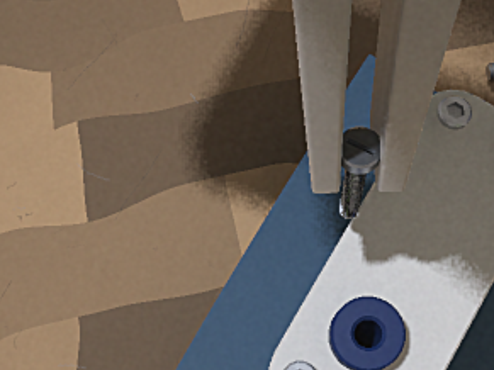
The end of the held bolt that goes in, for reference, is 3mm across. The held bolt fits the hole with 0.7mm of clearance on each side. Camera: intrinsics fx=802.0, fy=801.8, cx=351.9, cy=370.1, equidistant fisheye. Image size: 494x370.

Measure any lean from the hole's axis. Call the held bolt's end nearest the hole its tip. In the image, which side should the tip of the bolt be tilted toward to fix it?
Left

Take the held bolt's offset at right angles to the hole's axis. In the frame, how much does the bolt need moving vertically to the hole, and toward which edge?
19 mm, toward the bottom edge

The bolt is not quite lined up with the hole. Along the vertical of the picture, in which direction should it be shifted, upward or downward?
Downward

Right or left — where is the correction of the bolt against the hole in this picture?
Right

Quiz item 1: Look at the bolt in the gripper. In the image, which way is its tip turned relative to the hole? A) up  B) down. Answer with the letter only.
B
